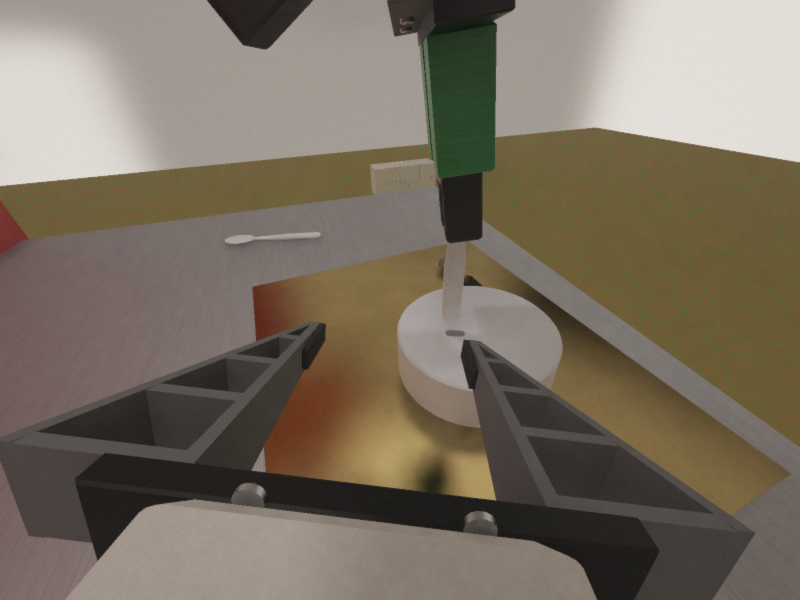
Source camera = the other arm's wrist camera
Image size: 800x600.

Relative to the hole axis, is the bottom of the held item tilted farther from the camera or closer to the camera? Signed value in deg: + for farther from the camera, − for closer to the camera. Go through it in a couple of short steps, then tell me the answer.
If it were straight, the held item would be seen about 52° from end-on
It's seen about 43° from end-on
Its top leans 52 - 43 = 9° closer to the camera, so its bottom points farther from the camera
Answer: 9
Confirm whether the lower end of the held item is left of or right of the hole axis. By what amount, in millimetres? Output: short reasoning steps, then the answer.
Bottom at (450, 319), hole at (455, 333)
Gap along the axis ≈ 12.3 mm
Pushed straight in, it lands at (449, 332)
Its miss has a component of 5.4 px left
Scale that way ≈ 1.39 px/mm
Offset = 5.4 / 1.39 = 3.9 mm
Answer: Left, 3.9 mm
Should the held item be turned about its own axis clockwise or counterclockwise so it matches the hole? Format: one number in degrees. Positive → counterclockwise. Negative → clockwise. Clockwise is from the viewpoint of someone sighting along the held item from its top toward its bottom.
-13
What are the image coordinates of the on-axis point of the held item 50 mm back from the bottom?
(454, 263)
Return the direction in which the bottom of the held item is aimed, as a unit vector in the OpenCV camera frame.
[0.06, 0.72, 0.69]
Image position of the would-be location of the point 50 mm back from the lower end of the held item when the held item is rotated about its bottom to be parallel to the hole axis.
(454, 256)
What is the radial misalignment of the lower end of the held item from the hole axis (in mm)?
3.9 mm
